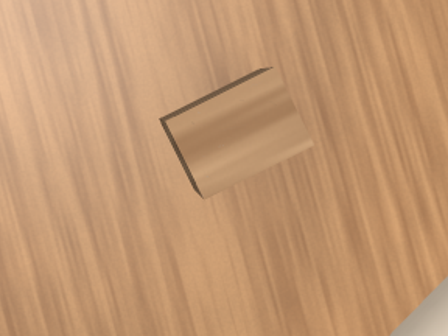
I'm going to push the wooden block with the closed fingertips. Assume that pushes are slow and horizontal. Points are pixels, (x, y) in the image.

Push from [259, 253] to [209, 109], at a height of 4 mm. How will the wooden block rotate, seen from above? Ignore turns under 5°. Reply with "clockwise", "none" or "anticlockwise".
clockwise
